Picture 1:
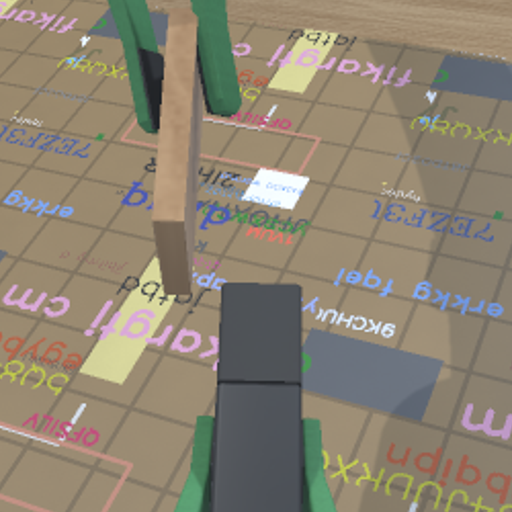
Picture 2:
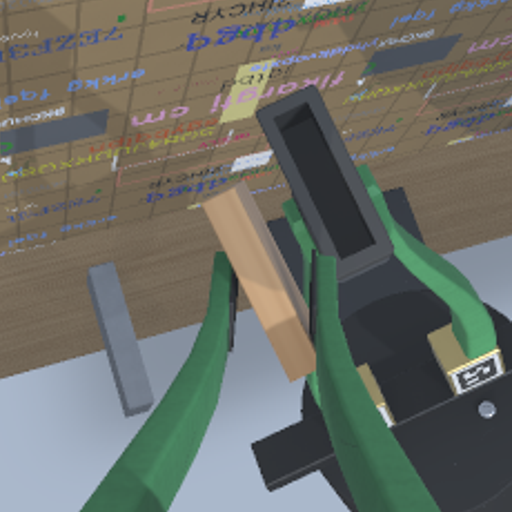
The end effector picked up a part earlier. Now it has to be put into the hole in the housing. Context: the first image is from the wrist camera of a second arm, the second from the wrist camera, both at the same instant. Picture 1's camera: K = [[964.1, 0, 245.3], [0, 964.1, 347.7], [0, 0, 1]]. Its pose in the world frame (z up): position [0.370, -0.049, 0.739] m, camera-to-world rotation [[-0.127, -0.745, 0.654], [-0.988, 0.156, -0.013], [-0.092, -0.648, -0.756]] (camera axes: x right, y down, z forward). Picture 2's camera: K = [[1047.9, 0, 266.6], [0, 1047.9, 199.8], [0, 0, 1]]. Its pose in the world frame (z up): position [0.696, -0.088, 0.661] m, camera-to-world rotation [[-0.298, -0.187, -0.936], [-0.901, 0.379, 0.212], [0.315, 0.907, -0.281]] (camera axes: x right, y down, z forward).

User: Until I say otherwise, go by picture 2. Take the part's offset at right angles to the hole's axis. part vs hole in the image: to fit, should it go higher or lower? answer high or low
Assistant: high
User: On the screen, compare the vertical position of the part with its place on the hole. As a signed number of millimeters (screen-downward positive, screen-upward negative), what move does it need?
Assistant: -16.1 mm
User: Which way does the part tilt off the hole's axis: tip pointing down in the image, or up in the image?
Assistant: up
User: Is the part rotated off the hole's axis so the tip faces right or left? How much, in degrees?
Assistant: left, 4 degrees
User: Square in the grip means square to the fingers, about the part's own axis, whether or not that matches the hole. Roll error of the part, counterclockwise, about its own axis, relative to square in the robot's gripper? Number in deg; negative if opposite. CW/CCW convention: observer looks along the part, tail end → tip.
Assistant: 29
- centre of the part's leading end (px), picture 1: (173, 261)
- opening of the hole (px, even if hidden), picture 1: (260, 340)
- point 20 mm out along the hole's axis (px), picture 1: (262, 256)
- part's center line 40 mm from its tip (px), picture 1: (185, 86)
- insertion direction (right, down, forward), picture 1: [-0.03, 0.85, -0.52]
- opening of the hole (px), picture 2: (324, 180)
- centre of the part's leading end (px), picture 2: (266, 255)
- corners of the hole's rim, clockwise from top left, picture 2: (272, 118), (307, 101), (376, 243), (341, 260)
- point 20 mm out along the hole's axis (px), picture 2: (320, 167)
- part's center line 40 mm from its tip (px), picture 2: (262, 279)
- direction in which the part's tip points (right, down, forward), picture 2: [0.01, -0.04, 1.00]
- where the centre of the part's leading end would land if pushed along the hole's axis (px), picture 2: (270, 258)
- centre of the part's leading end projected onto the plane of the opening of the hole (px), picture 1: (168, 309)
